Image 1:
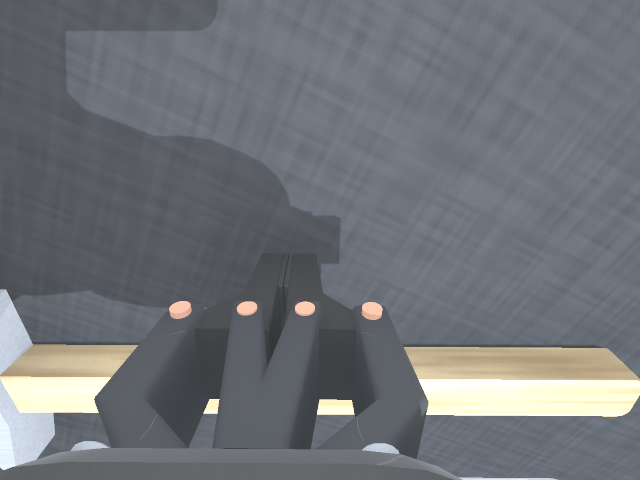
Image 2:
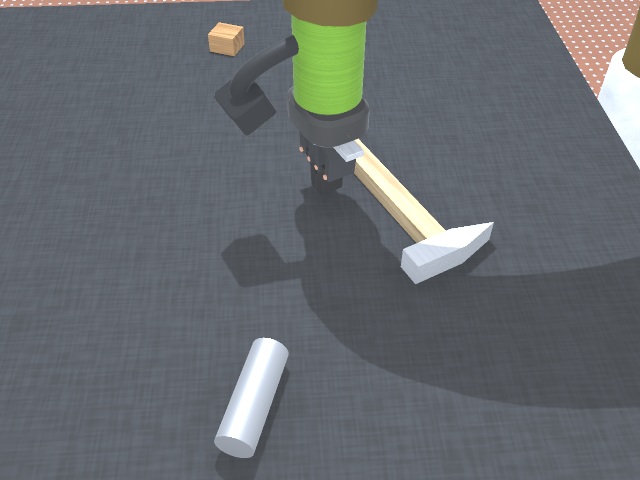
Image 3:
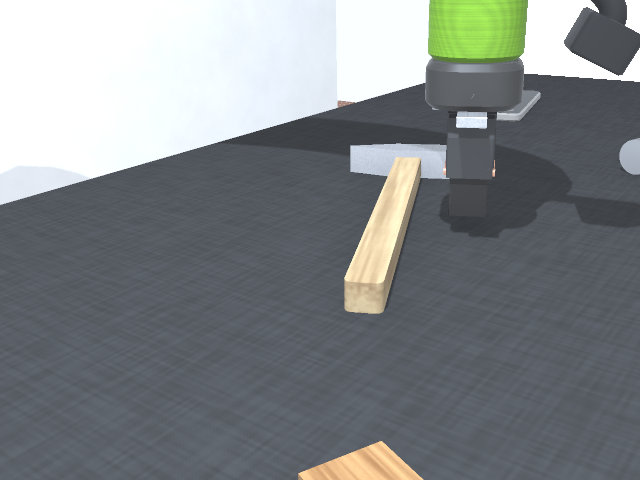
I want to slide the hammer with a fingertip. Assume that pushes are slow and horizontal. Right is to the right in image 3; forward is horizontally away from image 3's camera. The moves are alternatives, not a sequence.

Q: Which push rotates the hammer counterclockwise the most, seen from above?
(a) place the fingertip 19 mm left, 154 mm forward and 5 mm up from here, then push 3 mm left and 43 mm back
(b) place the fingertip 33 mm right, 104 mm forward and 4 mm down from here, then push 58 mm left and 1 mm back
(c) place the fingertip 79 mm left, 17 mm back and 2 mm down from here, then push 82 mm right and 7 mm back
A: (c)

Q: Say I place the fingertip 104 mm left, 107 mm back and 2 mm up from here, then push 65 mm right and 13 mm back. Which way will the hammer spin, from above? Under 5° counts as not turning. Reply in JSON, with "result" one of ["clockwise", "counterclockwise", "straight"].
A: {"result": "counterclockwise"}

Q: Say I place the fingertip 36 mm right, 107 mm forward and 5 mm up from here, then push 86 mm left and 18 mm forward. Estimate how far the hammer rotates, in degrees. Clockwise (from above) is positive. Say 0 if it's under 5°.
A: -30
